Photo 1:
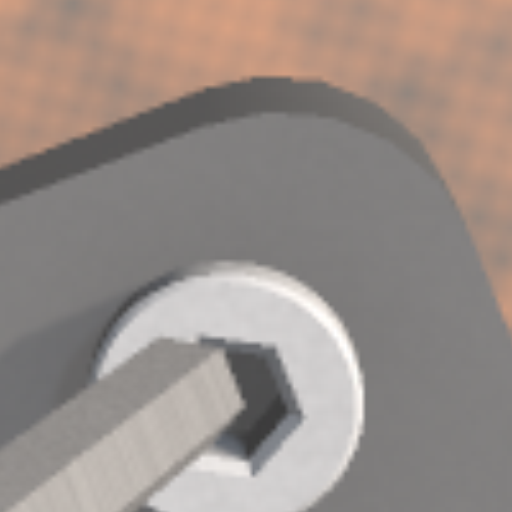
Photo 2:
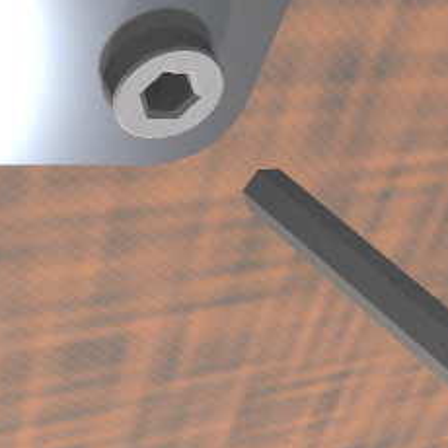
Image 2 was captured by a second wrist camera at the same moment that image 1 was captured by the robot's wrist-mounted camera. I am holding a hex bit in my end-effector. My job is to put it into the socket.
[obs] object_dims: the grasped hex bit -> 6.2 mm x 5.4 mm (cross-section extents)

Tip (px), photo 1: (184, 392)
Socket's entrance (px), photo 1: (224, 406)
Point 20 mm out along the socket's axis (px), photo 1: (227, 493)
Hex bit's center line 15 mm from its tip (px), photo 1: (95, 461)
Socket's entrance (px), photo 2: (171, 95)
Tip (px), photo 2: (261, 187)
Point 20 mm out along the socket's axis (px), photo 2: (234, 205)
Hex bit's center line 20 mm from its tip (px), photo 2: (360, 271)
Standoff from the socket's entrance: 17.3 mm
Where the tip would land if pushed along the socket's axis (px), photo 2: (206, 95)
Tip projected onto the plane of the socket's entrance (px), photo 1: (185, 326)

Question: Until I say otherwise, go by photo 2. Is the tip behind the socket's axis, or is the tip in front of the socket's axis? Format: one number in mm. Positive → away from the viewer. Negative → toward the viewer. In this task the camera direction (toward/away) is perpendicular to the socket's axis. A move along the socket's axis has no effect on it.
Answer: 3.1

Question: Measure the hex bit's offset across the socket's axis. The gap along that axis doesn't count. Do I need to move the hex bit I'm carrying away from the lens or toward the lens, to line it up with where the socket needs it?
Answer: I need to move it toward the lens.

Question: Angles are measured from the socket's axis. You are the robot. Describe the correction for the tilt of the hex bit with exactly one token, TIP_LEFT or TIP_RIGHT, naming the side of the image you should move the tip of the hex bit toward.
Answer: TIP_RIGHT

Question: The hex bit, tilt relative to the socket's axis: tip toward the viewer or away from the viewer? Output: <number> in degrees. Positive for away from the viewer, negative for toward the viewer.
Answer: 8

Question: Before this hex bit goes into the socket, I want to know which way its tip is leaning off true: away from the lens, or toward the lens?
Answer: Away from the lens
